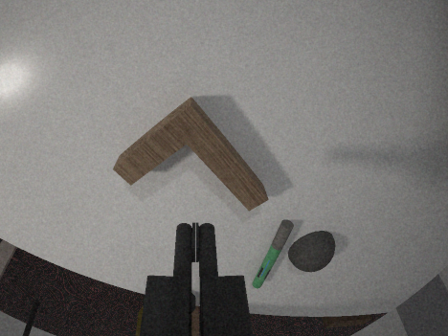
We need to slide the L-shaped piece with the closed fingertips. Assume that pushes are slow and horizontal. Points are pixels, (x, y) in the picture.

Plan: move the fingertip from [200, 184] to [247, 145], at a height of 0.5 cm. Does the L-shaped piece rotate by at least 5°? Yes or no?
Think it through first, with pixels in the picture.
In the picture, it goes mostly right.
The center of mass is at [196, 155].
The push's line passes below the center of mass.
Pushing right, below the center of mass, turns it counterclockwise.
Answer: Yes
